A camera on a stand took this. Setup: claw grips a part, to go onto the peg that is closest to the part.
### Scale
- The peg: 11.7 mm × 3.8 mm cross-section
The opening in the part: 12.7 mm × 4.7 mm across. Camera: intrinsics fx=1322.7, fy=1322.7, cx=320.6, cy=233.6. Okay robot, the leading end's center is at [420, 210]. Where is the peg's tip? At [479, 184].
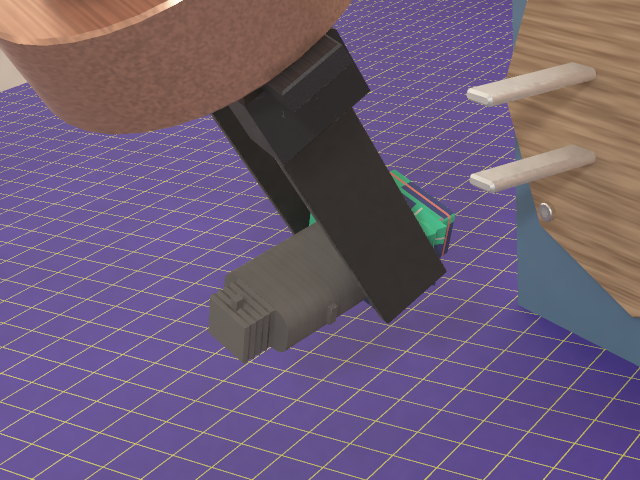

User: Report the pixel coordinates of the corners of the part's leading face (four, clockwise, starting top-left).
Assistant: [393, 167], [456, 213], [447, 254], [387, 209]
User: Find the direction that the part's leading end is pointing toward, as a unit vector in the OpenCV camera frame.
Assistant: [0.72, -0.43, 0.54]
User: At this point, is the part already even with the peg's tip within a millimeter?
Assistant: no
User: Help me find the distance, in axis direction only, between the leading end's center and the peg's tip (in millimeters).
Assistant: 24.6 mm
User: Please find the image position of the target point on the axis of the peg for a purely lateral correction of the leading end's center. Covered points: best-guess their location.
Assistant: [410, 205]
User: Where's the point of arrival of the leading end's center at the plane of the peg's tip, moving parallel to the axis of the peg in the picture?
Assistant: [490, 189]
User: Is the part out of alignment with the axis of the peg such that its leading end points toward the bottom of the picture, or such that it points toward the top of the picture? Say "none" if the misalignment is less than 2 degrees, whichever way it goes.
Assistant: up
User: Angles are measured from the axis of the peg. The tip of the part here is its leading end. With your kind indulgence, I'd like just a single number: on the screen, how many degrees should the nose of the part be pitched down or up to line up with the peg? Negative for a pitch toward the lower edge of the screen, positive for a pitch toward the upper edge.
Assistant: -11.8°
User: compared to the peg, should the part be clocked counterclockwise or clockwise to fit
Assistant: counterclockwise
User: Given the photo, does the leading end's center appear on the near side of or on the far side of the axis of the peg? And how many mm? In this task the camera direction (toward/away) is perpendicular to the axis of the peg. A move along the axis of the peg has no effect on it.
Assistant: near side, 4.5 mm
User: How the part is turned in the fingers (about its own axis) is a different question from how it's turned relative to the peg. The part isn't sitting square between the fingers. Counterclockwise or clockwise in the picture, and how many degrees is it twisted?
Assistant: Clockwise, 12.6°
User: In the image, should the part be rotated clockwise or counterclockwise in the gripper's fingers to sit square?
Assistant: counterclockwise
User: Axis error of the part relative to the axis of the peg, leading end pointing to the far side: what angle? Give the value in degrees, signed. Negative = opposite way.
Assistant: 6.0
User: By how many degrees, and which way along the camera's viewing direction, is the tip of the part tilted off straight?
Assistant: 6.0° away from the camera
